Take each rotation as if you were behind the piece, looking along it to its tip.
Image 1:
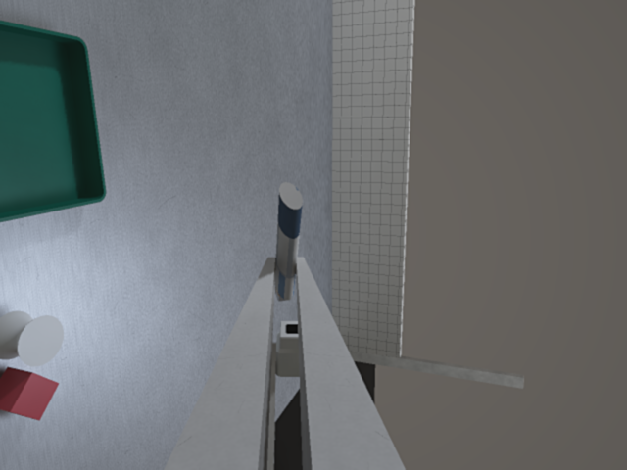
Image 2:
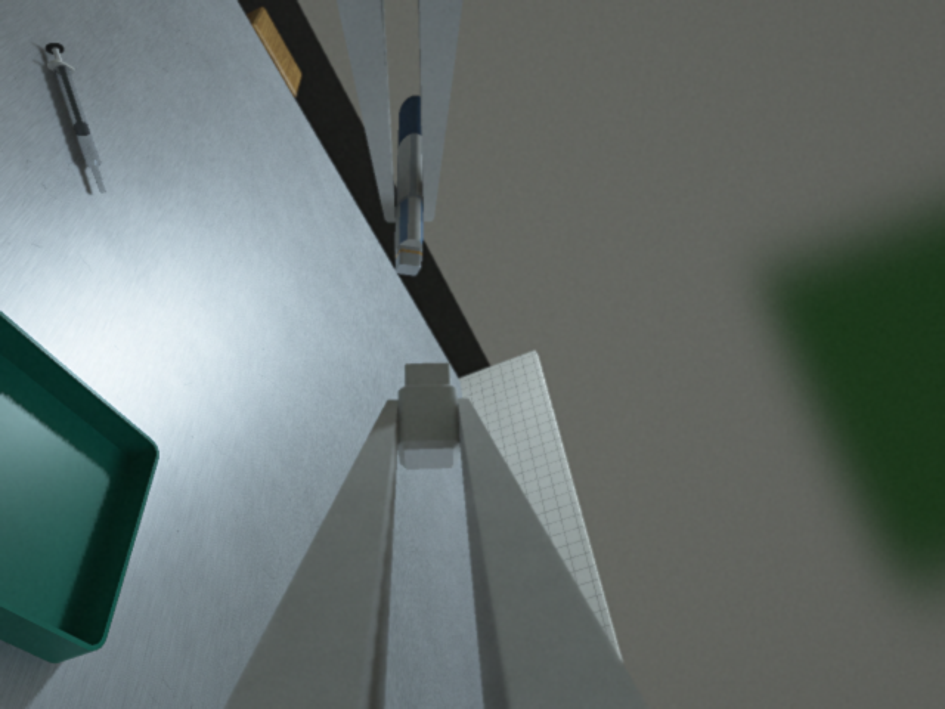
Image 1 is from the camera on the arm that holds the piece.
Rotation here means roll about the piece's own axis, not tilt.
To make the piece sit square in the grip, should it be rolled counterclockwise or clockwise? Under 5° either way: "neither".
clockwise
